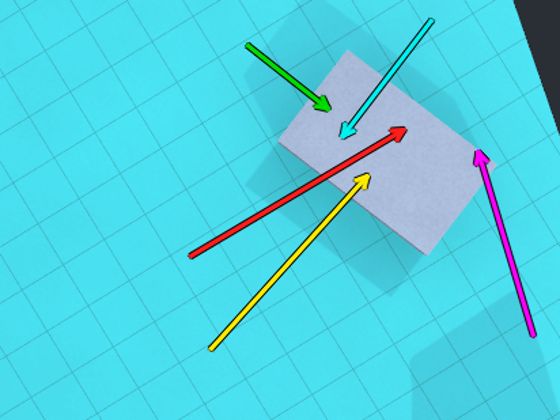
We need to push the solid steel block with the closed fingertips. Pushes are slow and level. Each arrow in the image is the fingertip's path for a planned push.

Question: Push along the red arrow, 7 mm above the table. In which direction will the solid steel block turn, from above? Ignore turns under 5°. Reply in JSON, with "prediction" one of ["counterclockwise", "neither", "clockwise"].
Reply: {"prediction": "clockwise"}
